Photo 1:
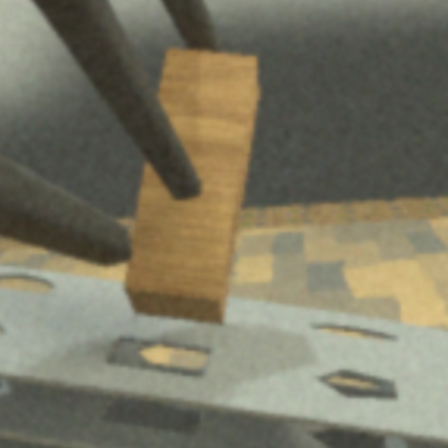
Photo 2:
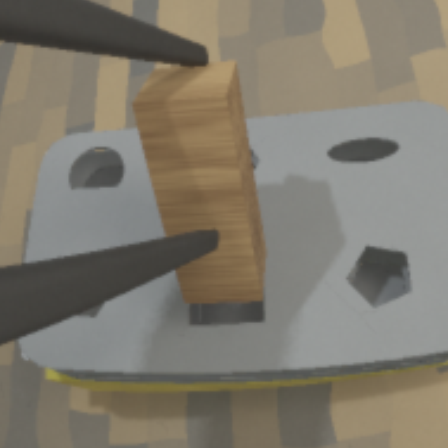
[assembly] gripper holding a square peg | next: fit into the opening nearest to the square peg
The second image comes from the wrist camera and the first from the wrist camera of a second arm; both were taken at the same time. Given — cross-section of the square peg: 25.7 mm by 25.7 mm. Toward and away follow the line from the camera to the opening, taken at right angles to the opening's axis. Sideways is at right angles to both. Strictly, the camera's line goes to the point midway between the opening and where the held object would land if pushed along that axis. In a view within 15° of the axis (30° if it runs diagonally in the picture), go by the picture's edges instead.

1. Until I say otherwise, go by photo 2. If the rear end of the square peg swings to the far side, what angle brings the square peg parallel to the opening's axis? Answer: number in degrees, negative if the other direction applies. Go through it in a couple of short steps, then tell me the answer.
If it were straight, the square peg would be seen about 20° from end-on
It's seen about 49° from end-on
Its rear end leans 49 - 20 = 29° to the far side, so its tip points to the near side
Answer: -29
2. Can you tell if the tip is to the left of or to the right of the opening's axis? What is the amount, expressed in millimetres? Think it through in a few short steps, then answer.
Tip at (227, 276), opening at (226, 288)
Gap along the axis ≈ 14.2 mm
Pushed straight in, it lands at (233, 287)
Its miss has a component of 6.7 px right
Scale that way ≈ 2.73 px/mm
Offset = 6.7 / 2.73 = 2.5 mm
Answer: right, 2.5 mm
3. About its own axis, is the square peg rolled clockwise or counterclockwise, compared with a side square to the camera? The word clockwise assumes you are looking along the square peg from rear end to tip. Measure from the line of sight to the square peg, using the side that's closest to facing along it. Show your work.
Across its tip, its midline runs from (190, 277) to (264, 274)
Square to the camera, that would run from (190, 284) to (264, 268)
So it's rolled about 14° clockwise
Answer: clockwise
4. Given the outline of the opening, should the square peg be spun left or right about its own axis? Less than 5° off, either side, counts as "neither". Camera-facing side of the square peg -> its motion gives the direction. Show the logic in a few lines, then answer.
Across its tip, its midline runs from (190, 277) to (264, 274)
Matched to the opening, that would run from (190, 278) to (264, 274)
So it's rolled about 2° left
Answer: neither
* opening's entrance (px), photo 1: (159, 355)
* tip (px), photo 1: (175, 307)
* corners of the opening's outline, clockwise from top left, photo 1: (121, 335), (211, 347), (201, 377), (104, 362)
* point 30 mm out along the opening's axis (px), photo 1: (171, 250)
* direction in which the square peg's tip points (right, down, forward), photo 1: [-0.14, 0.97, -0.17]
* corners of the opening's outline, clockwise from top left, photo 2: (191, 256), (261, 252), (263, 321), (190, 324)
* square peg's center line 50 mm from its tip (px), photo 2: (200, 151)
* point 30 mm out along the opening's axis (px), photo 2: (210, 263)
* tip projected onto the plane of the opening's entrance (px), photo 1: (169, 356)
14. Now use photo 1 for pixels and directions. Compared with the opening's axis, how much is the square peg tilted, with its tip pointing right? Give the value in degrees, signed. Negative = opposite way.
-3
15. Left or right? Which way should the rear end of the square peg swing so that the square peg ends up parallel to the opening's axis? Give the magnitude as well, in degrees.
left, 3°
